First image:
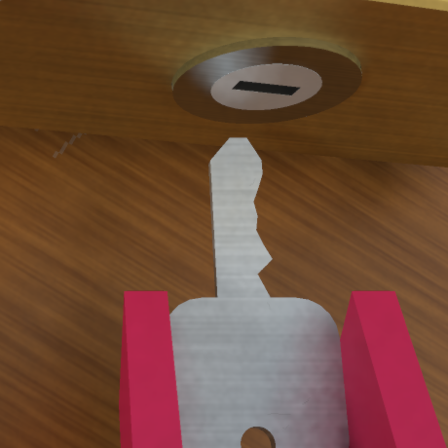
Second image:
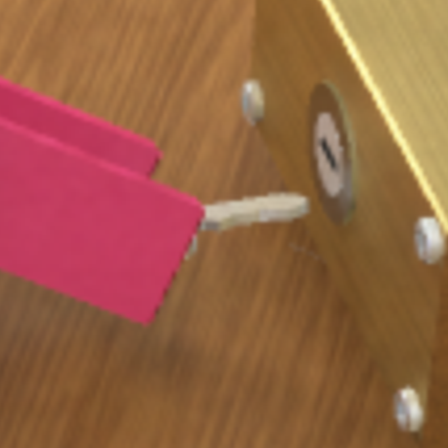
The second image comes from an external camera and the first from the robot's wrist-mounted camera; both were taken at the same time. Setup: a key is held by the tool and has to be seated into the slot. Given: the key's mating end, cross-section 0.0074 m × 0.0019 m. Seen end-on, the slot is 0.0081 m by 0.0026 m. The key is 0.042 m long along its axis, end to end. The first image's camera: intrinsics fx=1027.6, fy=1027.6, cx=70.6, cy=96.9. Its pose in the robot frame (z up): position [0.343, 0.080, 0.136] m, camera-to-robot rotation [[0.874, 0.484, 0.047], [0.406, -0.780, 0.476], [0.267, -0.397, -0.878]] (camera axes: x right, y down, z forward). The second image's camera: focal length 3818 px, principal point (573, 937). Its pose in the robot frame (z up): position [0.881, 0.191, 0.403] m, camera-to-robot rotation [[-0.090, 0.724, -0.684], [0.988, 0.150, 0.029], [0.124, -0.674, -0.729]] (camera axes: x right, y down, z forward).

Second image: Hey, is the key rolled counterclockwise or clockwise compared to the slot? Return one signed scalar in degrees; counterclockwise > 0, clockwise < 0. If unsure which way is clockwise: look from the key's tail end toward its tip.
15
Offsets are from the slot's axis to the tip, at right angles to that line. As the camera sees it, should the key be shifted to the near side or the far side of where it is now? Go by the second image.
the near side
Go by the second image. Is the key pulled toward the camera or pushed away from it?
pushed
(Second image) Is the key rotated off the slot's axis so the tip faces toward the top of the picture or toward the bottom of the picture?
Up
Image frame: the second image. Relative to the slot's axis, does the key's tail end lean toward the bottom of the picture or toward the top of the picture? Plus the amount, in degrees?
Down, 2°
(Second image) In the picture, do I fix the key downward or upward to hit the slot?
Fix it upward in the picture.
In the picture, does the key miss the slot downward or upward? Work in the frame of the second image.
It misses downward in the picture.
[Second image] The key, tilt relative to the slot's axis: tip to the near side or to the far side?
Near side
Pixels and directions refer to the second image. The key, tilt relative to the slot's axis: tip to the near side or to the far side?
Near side
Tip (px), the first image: (237, 140)
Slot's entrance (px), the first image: (266, 87)
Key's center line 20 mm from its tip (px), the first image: (246, 295)
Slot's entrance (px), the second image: (329, 154)
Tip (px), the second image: (306, 204)
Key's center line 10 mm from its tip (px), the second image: (247, 213)
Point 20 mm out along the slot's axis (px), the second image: (210, 168)
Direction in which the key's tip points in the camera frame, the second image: [0.93, -0.21, 0.29]
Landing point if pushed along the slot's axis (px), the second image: (324, 201)
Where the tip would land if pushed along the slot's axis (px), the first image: (235, 117)
